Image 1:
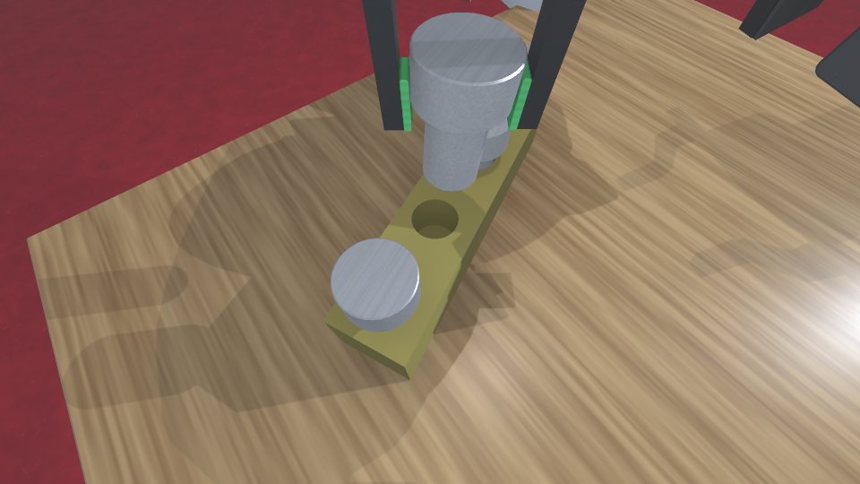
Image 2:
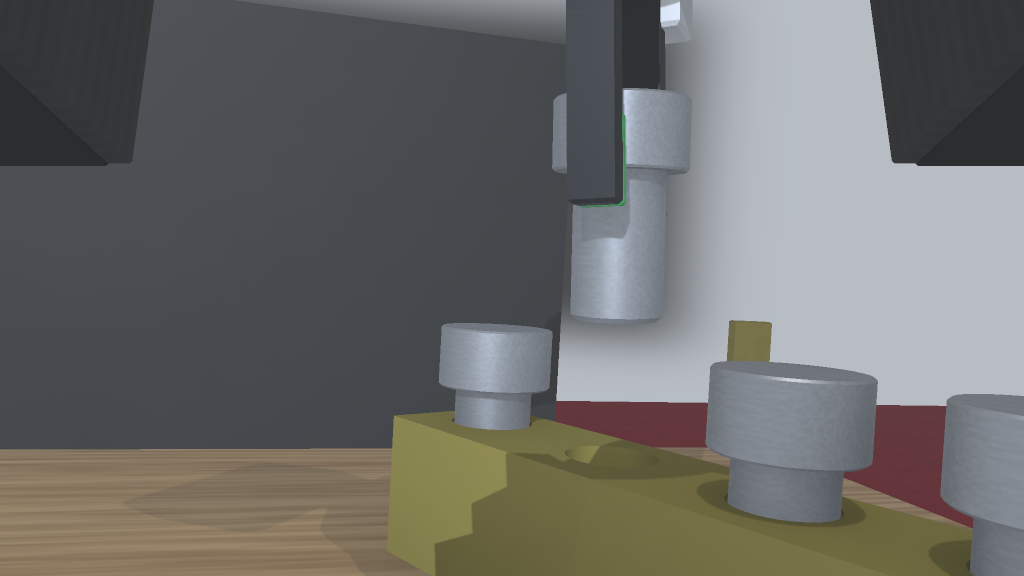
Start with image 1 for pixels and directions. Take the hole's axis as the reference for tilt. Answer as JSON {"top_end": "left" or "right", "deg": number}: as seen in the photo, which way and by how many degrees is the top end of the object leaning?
{"top_end": "right", "deg": 3}
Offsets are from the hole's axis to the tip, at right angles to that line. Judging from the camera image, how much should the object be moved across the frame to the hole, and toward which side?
5.2 mm toward the left
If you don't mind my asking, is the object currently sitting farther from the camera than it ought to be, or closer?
farther
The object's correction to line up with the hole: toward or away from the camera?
Toward
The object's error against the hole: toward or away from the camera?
Away
